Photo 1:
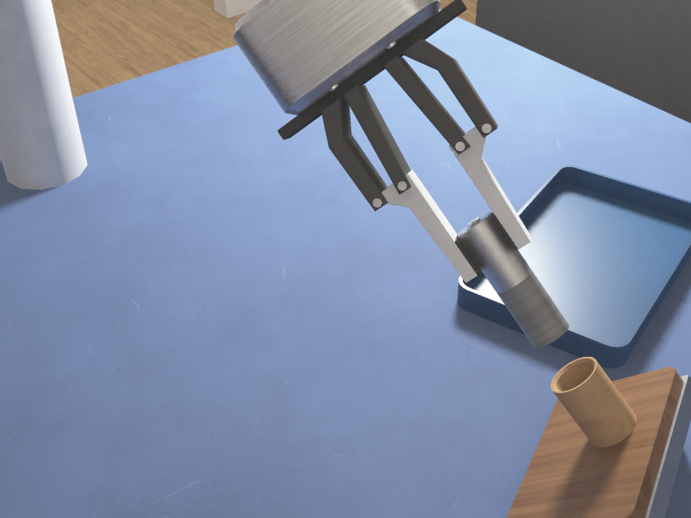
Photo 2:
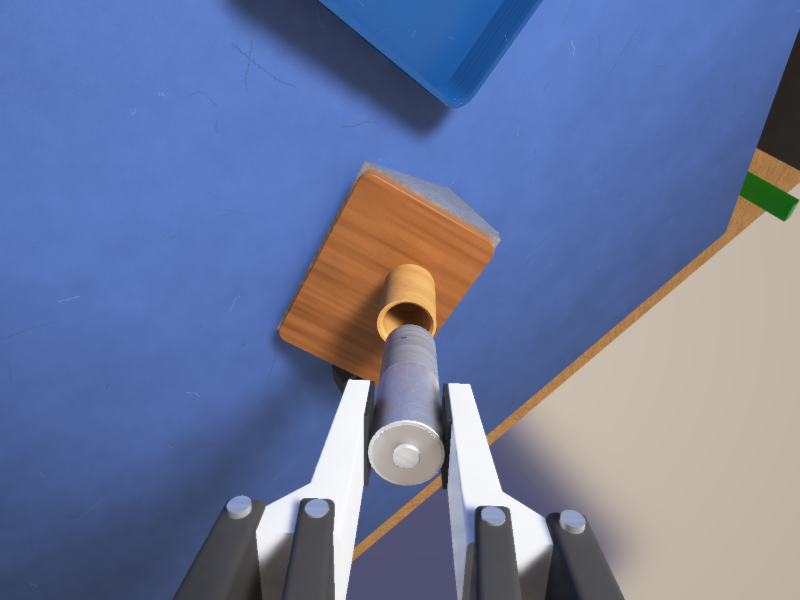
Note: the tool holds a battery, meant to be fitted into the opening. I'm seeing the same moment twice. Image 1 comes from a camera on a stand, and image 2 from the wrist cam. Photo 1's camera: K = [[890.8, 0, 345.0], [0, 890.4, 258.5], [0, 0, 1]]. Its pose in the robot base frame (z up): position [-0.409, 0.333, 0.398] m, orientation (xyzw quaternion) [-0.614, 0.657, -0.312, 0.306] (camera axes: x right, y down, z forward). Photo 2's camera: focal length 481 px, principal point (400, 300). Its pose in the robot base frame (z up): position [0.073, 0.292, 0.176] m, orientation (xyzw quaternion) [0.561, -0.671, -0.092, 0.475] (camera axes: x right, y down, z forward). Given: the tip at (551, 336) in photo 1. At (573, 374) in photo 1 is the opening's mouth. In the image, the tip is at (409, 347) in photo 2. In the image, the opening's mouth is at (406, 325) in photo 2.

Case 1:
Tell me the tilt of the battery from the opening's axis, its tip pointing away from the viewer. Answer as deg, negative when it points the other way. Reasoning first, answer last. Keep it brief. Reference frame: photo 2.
If it were straight, the battery would be seen about 34° from end-on
It's seen about 24° from end-on
Its tail end leans 34 - 24 = 10° toward the viewer, so its tip points away from the viewer
Answer: 10
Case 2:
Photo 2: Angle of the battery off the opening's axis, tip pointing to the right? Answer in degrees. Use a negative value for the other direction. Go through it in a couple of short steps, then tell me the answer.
Tip at (409, 347)
50 mm back along its center line: (407, 414)
If it were straight, that would be at (405, 436)
The difference has a component of 1.2 px to the right
At about 3.18 px/mm, that's 1.2 / 3.18 = 0.4 mm
Its tail end leans asin(0.4 / 50) = 0° that way
Answer: 0
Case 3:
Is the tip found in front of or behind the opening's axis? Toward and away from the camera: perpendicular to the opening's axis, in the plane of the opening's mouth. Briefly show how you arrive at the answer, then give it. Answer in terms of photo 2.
Photo 2: tip at (409, 347), opening at (406, 325)
Photo 1: tip at (551, 336), opening at (573, 374)
Let g be the gap along the axis, d the offset away from photo 2's camera, and s the offset to the right in photo 2
s ≈ 2.0 mm
In photo 2 it looks 9.1 mm out along the axis: 0.52 g + 0.85 d - 0.01 s = 9.1
In photo 1 it looks 21.5 mm out along the axis: 0.89 g - 0.45 d - 0.08 s = 21.5
Solving: g = 22.7 mm, d = -3.2 mm
Answer: In front
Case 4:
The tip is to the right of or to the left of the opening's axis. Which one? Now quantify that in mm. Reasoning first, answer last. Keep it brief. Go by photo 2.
Tip at (409, 347), opening at (406, 325)
Gap along the axis ≈ 22.8 mm
Pushed straight in, it lands at (411, 319)
Its miss has a component of 4.5 px to the right
Scale that way ≈ 2.21 px/mm
Offset = 4.5 / 2.21 = 2.0 mm
Answer: Right, 2.0 mm
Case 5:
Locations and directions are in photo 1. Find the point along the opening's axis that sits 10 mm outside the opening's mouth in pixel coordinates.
(562, 360)
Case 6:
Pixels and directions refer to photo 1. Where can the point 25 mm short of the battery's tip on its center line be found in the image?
(524, 296)
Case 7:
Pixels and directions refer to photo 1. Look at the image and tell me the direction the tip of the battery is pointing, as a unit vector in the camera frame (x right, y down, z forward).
[0.57, 0.82, 0.07]
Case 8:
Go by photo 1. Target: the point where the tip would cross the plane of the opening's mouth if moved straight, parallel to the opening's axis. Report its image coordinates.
(576, 369)
